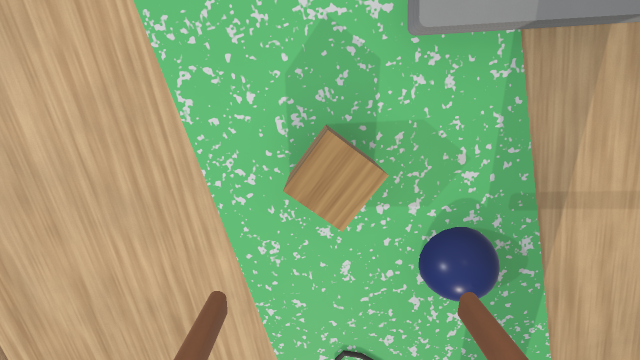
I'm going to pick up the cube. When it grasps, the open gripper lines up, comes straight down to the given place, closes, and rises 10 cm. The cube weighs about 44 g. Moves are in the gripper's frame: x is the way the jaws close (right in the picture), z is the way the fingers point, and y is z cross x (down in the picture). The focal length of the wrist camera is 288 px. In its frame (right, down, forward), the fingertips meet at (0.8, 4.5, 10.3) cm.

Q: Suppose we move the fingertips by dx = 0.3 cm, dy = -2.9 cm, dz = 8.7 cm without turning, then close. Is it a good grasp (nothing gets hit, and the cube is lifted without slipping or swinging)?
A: Yes
